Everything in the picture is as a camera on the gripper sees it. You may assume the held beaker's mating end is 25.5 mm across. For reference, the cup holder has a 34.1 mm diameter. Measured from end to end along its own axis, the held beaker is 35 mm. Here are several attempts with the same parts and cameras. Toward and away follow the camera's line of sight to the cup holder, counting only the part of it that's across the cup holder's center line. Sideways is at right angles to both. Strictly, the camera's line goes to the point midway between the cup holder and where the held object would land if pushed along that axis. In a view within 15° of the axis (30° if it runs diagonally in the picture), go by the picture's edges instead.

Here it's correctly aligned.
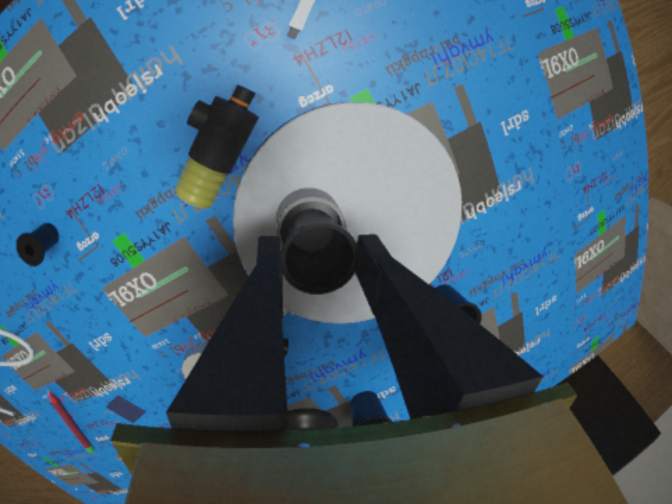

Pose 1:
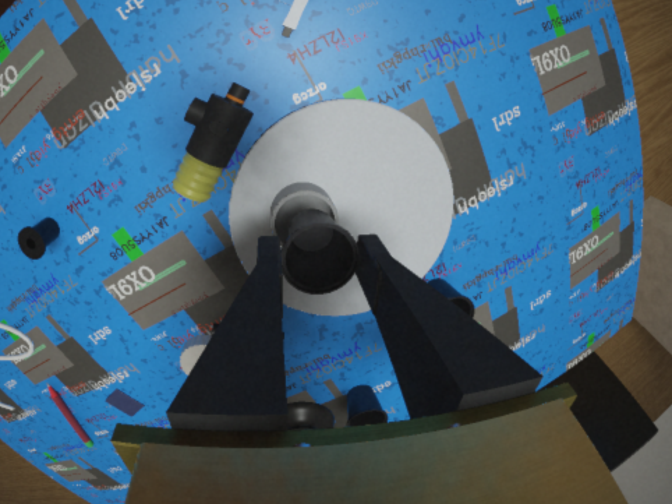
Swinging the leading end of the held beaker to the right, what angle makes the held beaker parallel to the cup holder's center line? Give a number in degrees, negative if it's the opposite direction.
-0.2

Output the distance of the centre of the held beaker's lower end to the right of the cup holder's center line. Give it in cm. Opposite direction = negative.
0.3

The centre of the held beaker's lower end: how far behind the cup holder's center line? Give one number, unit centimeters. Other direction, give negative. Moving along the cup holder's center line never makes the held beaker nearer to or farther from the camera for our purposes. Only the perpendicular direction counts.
0.2

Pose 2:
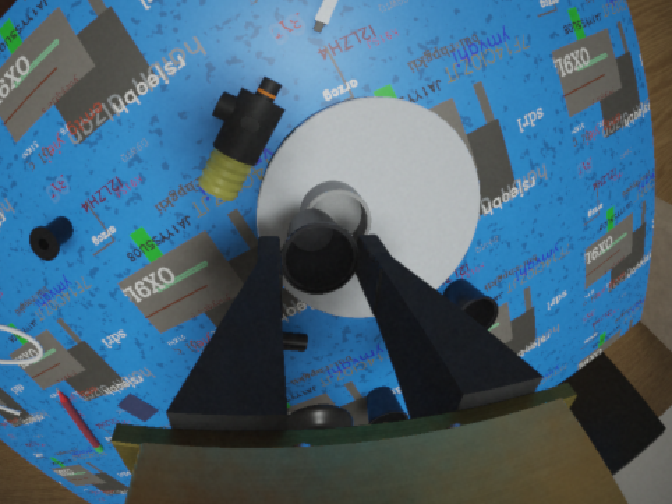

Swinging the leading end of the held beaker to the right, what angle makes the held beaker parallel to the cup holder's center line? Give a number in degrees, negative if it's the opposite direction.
0.0

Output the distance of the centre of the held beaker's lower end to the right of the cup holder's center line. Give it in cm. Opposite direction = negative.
-1.4

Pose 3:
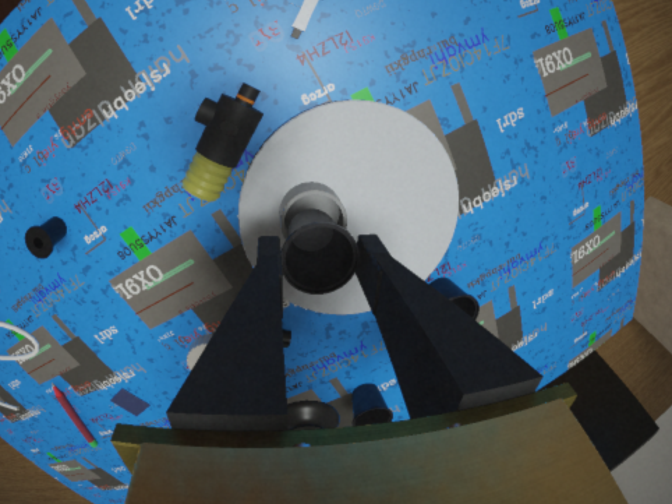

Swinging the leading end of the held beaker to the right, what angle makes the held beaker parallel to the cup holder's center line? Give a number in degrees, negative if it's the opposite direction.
0.0

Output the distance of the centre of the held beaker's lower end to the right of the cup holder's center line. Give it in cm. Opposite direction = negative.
-0.3

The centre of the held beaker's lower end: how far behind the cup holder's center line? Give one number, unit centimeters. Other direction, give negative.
0.0

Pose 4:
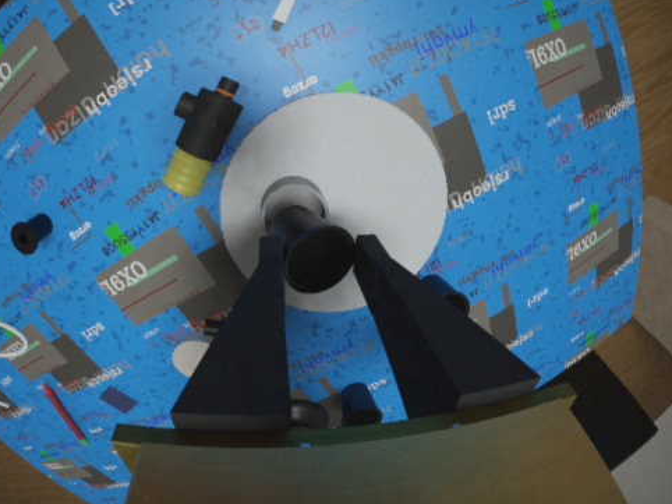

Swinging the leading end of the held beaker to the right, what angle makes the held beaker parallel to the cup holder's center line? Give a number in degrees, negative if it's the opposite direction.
16.7

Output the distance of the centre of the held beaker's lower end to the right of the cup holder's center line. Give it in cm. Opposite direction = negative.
-0.2

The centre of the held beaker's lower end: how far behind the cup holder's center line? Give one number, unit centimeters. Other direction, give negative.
0.2

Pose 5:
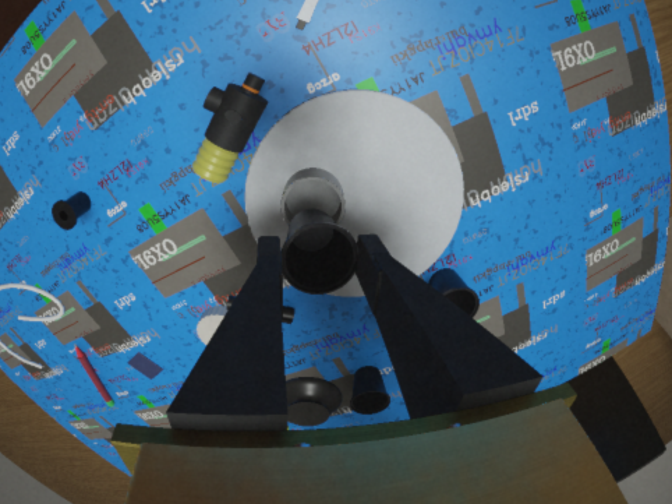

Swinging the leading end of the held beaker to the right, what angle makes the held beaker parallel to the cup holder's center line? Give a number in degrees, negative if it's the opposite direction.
7.3

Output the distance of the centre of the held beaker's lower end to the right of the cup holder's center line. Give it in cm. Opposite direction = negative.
0.0

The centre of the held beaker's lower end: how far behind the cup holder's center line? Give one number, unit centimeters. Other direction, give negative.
0.5

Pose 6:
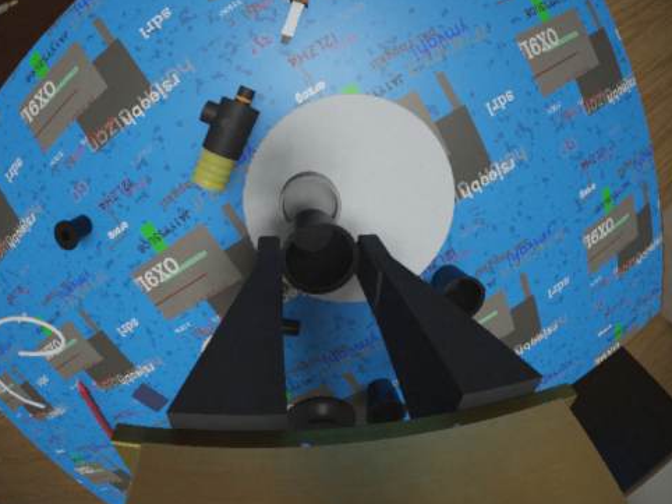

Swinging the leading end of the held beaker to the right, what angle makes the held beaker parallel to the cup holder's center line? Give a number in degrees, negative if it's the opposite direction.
4.7

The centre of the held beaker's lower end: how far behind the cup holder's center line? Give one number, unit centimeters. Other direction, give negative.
0.7

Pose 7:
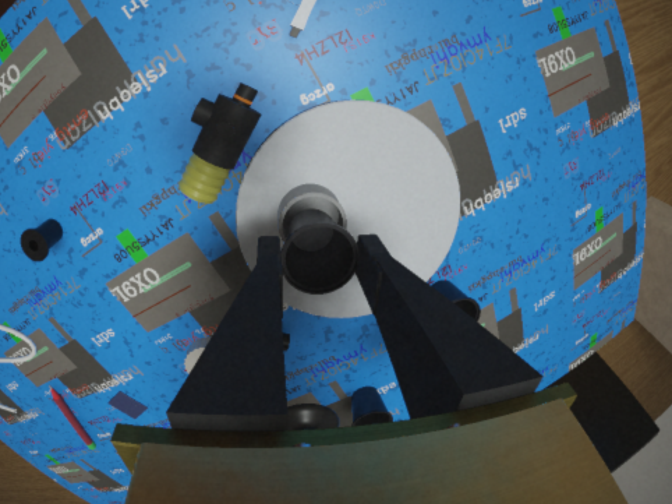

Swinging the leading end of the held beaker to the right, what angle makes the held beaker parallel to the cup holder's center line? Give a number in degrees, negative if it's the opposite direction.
0.0

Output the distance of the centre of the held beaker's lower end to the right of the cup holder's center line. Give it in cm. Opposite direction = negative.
-0.2

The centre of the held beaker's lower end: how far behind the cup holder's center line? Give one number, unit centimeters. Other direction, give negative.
0.1
